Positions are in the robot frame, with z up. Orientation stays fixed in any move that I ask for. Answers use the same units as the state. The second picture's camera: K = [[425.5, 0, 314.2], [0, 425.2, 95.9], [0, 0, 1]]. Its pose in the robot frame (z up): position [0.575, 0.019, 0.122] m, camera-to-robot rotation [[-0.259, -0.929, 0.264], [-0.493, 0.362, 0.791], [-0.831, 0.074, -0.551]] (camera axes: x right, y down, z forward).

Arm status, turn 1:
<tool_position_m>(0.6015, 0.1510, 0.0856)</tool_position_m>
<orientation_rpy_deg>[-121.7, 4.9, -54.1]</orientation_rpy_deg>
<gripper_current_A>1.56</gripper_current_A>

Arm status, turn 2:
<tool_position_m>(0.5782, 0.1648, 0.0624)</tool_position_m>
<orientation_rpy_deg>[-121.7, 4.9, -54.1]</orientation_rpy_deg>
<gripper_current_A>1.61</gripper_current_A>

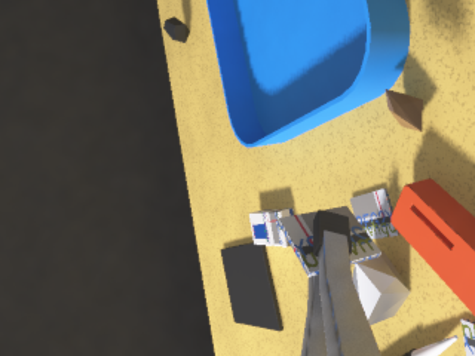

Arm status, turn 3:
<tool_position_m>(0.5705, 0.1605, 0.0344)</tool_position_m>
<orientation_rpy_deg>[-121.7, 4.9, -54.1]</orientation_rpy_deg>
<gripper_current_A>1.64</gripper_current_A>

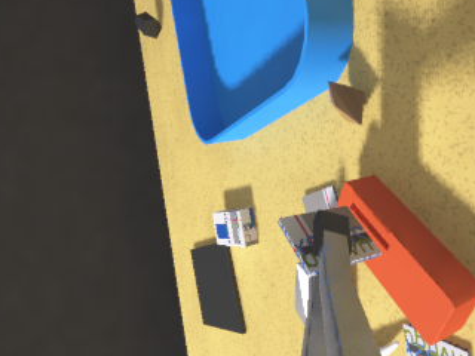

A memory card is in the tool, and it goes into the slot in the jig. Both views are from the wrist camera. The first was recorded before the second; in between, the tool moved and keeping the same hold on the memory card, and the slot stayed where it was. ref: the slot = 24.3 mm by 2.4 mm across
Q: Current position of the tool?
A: (0.5705, 0.1605, 0.0344)
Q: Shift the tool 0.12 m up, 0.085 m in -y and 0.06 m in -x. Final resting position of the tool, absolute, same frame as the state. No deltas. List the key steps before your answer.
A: Now at (0.5705, 0.1605, 0.0344)
Move by (-0.0600, -0.0850, 0.1200)
x: 0.5705 - 0.0600 = 0.5105
y: 0.1605 - 0.0850 = 0.0755
z: 0.0344 + 0.1200 = 0.1544
Final answer: (0.5105, 0.0755, 0.1544)
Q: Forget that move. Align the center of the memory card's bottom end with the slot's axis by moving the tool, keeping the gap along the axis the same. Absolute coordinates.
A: (0.5716, 0.1621, 0.0344)
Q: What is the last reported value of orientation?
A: [-121.7, 4.9, -54.1]
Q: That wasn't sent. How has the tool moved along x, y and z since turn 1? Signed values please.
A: (-0.0310, 0.0095, -0.0512)
